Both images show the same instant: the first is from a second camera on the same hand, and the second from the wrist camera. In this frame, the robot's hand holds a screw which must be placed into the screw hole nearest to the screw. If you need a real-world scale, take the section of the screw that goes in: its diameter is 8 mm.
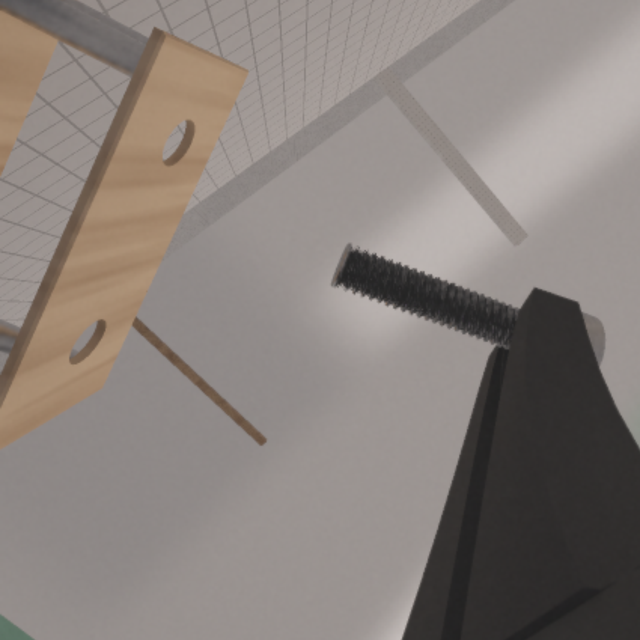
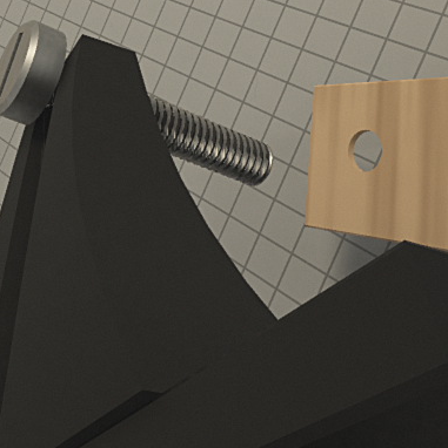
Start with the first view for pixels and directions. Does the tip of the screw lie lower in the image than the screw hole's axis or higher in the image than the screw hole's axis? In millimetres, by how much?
6.1 mm lower
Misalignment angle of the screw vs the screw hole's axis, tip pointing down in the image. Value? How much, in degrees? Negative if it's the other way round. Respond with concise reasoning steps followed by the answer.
Tip at [339, 264]
30 mm back along its center line: [503, 325]
If it were straight, that would be at [503, 343]
The difference has a component of 16.1 px up in the image
At about 5.71 px/mm, that's 16.1 / 5.71 = 2.8 mm
Its tail end leans asin(2.8 / 30) = 5° that way, so its tip points down in the image
Answer: 5
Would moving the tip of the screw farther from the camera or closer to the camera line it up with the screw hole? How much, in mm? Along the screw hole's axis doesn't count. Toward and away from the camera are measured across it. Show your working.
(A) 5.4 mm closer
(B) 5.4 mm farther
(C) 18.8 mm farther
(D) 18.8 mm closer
The first view: tip at [339, 264], screw hole at [179, 143]
The second view: tip at [258, 164], screw hole at [364, 150]
Let g be the gap along the axis, d the offset away from the first view's camera, and s the offset downward in the first view
s ≈ 6.1 mm
In the first view it looks 26.9 mm out along the axis: 0.93 g + 0.37 d - 0.01 s = 26.9
In the second view it looks 5.9 mm across the axis (down is positive): -1.0 d + 0.08 s = 5.9
Solving: g = 31.1 mm, d = -5.4 mm
Answer: B
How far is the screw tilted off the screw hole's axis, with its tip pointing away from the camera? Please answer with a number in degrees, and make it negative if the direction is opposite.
-10
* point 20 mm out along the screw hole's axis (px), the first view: [297, 202]
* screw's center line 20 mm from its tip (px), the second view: [163, 126]
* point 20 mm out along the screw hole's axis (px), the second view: [289, 136]
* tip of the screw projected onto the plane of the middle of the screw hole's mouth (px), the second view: [383, 185]
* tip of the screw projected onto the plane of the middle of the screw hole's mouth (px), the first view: [145, 170]
